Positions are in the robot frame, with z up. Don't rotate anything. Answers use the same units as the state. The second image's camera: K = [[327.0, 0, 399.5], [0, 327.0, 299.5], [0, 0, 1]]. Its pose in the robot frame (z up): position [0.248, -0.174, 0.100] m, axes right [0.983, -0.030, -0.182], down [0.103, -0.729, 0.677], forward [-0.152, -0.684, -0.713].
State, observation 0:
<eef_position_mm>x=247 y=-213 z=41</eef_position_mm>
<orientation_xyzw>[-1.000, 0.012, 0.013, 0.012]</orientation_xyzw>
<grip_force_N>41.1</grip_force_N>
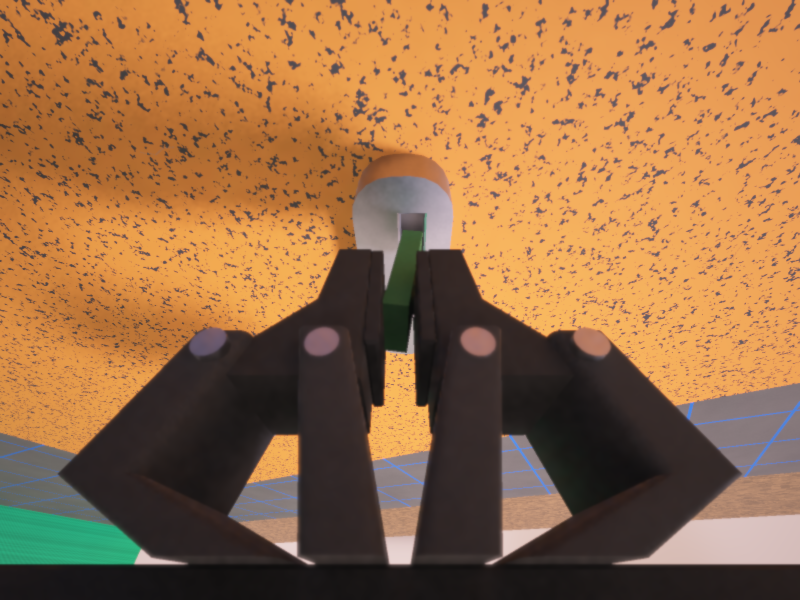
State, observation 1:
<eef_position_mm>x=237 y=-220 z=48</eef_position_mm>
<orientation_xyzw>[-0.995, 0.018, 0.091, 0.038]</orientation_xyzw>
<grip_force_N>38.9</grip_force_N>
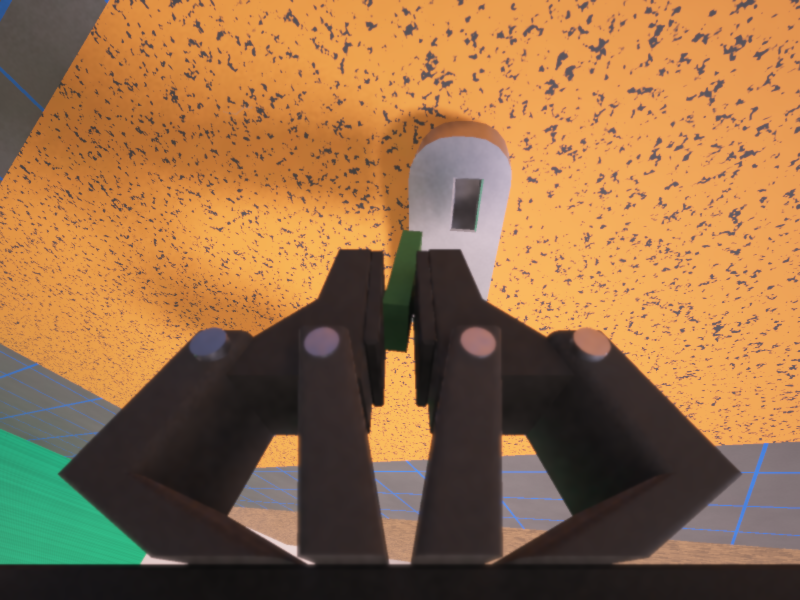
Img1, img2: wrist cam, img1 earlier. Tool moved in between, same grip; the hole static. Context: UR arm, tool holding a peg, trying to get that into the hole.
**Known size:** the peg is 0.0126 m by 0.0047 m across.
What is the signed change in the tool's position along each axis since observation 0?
x=-10 y=-7 z=7

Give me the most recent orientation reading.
[-0.995, 0.018, 0.091, 0.038]

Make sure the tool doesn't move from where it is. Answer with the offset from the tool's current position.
x=0 y=0 z=0
